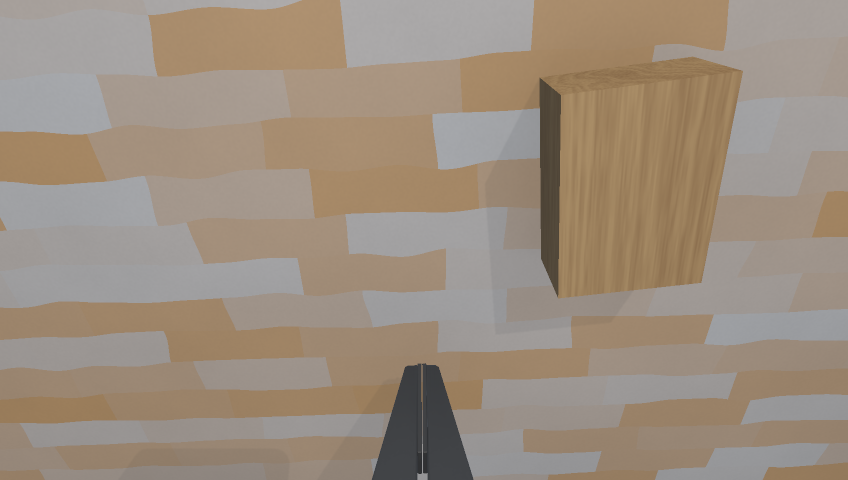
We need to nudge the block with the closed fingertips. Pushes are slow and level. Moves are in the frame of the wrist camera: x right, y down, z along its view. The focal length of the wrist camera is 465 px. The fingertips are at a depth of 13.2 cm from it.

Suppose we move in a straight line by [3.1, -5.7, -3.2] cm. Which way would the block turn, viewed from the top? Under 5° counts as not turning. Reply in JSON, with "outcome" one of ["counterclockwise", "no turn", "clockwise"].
{"outcome": "clockwise"}
